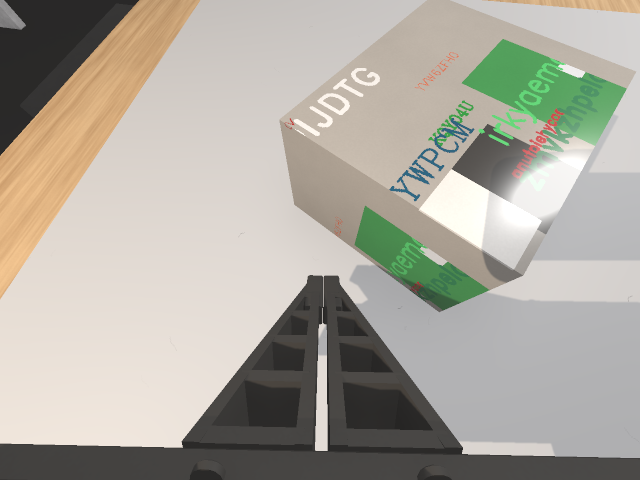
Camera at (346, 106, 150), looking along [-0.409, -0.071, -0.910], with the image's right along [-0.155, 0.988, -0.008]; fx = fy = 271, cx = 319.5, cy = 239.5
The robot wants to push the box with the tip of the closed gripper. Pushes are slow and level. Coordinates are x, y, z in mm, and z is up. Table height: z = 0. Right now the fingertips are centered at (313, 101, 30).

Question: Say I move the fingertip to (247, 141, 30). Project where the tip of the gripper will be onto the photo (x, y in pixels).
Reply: (414, 178)

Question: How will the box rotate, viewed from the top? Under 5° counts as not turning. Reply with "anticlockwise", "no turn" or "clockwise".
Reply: no turn

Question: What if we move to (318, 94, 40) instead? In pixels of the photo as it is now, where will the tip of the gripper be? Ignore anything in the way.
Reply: (303, 287)

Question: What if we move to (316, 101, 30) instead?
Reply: (322, 289)

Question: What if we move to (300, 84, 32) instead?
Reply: (291, 251)
